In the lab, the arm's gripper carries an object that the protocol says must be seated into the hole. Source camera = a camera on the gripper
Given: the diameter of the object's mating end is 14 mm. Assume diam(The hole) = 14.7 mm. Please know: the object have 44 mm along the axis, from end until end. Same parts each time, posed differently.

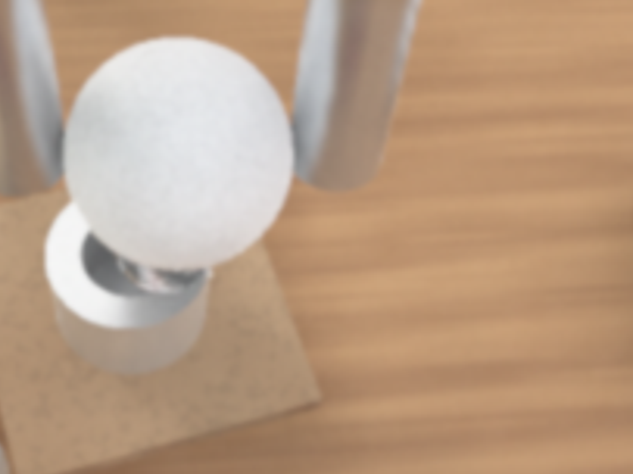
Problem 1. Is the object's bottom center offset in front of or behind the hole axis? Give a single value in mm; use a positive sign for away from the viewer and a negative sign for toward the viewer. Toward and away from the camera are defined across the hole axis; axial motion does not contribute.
-1.0

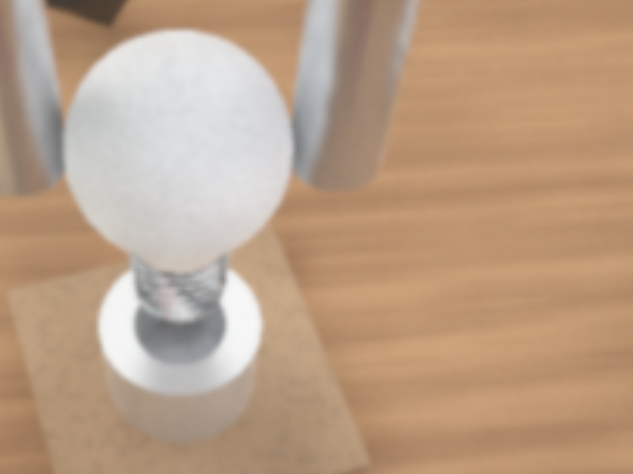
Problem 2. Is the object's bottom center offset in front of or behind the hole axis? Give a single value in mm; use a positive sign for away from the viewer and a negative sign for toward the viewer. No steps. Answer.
0.2
